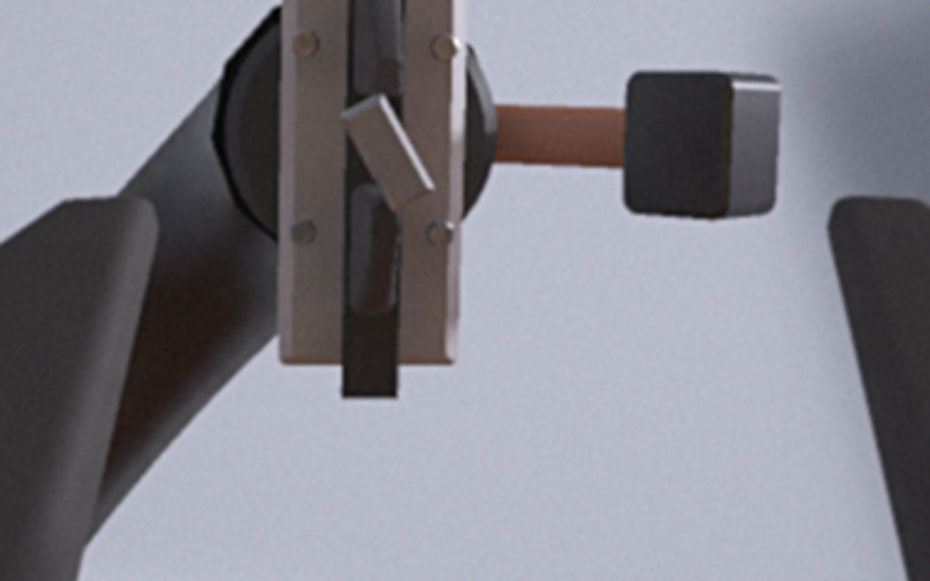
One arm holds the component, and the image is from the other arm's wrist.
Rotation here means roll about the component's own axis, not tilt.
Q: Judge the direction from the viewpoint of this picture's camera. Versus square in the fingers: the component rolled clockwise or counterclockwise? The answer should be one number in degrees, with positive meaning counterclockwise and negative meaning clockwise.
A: 30
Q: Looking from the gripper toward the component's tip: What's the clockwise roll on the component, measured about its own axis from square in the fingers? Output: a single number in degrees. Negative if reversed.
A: 30
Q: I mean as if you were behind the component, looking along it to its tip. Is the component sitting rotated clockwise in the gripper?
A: yes
